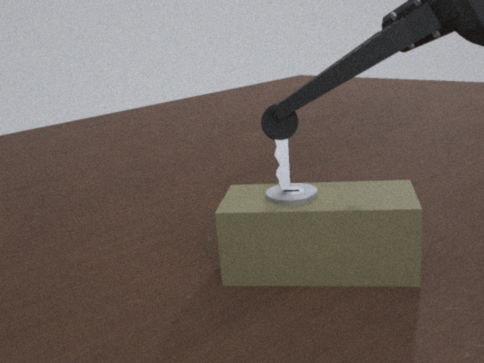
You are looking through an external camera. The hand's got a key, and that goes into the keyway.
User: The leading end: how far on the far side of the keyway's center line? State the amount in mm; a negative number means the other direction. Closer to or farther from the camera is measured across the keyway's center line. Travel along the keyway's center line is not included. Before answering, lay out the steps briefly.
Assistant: Leading end at (283,190), keyway at (291,190)
Gap along the axis ≈ 0.6 mm
Pushed straight in, it lands at (283,191)
Its miss has a component of 0.1 px further from the camera
Scale that way ≈ 0.6 px/mm
Offset = 0.1 / 0.6 = 0.2 mm
Answer: 0.2

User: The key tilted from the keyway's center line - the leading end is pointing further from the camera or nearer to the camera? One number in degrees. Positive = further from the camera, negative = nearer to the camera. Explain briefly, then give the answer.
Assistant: If it were straight, the key would be seen about 71° from end-on
It's seen about 91° from end-on
Its back end leans 91 - 71 = 20° further from the camera, so its leading end points nearer to the camera
Answer: -20

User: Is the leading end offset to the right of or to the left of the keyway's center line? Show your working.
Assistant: Leading end at (283,190), keyway at (291,190)
Gap along the axis ≈ 0.6 mm
Pushed straight in, it lands at (283,191)
Its miss has a component of 8.4 px to the left
Scale that way ≈ 1.87 px/mm
Offset = 8.4 / 1.87 = 4.5 mm
Answer: left

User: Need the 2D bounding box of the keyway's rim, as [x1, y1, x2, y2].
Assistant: [283, 189, 299, 191]

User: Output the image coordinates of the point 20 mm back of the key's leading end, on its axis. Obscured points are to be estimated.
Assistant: (281,152)

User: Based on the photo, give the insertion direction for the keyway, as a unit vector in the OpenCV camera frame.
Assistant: [0.08, 0.95, 0.30]

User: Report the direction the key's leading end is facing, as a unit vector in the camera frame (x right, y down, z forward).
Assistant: [0.05, 1.00, -0.04]

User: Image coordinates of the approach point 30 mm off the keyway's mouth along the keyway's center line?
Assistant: (288,136)
